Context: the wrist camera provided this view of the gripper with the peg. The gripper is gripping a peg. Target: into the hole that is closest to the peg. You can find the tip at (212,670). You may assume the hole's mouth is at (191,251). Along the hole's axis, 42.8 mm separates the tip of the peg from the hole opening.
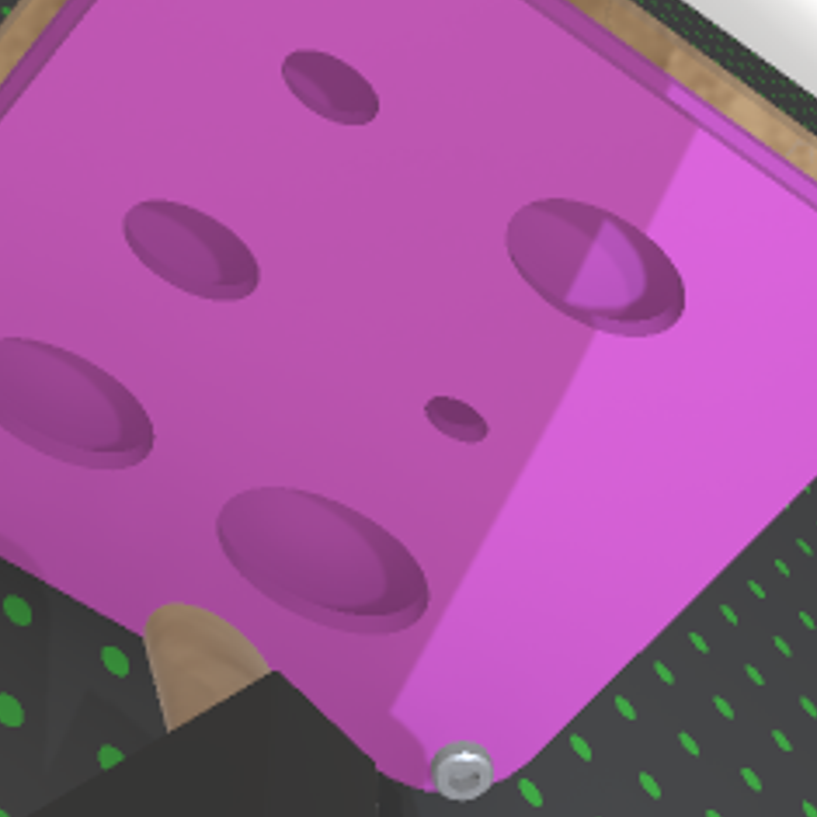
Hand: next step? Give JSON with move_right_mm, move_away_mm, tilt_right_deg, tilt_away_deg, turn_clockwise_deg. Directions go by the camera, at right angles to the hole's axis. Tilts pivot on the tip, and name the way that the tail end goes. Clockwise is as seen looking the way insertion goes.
{"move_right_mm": -1.9, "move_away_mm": -4.9, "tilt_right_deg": -11, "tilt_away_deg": 12, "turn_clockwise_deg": -14}

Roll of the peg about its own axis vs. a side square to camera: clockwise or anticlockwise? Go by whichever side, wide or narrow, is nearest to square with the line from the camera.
Anticlockwise
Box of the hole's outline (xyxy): [123, 200, 259, 300]
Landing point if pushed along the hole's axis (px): (212,297)
